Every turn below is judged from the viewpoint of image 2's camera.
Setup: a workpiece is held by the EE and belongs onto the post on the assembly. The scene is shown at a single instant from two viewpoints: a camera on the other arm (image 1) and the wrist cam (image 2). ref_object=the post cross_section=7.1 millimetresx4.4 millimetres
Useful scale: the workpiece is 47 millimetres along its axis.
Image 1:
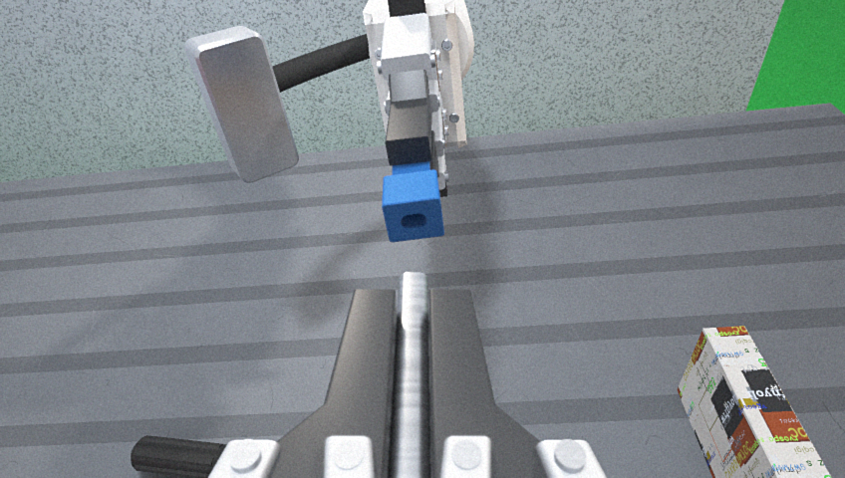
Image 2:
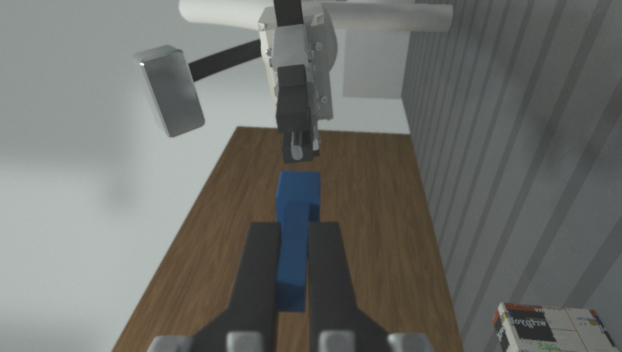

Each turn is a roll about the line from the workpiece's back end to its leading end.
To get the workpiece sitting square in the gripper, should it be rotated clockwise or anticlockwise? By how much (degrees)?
0 deg
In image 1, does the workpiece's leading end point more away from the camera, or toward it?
toward
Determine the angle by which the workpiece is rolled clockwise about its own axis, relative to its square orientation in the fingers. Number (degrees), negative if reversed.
0
